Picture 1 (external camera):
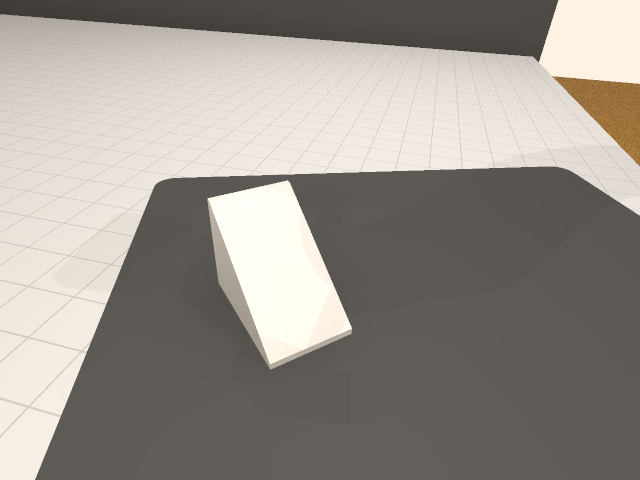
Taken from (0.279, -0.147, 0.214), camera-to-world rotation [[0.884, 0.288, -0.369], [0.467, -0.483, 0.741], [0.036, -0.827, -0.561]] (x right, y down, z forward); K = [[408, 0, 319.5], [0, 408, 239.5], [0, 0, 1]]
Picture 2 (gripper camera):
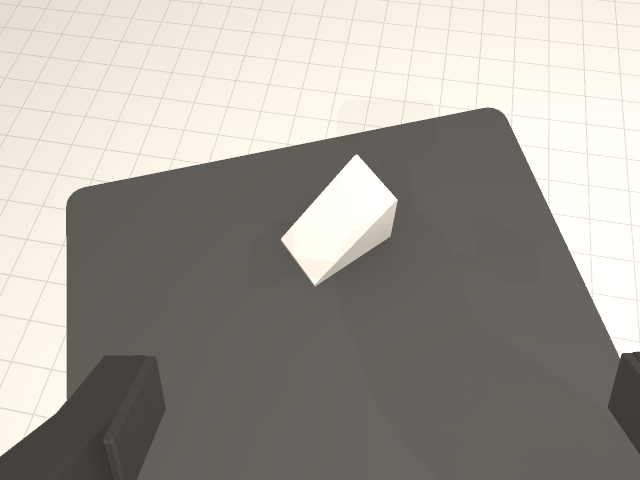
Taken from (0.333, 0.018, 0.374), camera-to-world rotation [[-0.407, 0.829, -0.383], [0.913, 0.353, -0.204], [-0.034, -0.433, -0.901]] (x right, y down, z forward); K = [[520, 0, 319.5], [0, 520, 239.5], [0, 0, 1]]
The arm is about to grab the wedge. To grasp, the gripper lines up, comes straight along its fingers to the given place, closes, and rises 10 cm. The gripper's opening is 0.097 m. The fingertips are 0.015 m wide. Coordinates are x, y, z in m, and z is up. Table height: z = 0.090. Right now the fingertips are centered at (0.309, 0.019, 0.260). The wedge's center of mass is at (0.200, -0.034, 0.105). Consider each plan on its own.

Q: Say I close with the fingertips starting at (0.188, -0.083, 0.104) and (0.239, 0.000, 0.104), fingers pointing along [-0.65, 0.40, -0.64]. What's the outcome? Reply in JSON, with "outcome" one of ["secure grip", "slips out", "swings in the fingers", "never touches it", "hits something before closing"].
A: {"outcome": "secure grip"}

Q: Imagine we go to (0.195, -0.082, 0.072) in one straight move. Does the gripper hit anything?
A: Yes.

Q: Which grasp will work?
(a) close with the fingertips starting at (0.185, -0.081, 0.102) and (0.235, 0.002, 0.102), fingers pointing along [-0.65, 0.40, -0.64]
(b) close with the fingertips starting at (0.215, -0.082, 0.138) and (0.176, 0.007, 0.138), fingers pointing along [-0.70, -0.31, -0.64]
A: (a)

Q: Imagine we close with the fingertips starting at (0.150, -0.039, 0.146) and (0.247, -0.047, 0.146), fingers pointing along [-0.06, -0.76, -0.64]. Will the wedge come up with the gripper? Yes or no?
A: No

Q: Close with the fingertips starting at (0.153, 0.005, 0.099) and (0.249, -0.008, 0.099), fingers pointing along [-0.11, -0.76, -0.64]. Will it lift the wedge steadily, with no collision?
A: No.

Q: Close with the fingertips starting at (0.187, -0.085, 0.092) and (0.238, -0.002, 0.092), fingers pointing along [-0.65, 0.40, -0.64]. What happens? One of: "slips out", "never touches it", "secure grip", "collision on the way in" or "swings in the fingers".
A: collision on the way in

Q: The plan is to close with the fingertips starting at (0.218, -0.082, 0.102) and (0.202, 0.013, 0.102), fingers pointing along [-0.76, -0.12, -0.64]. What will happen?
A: It slips out as the fingers close.
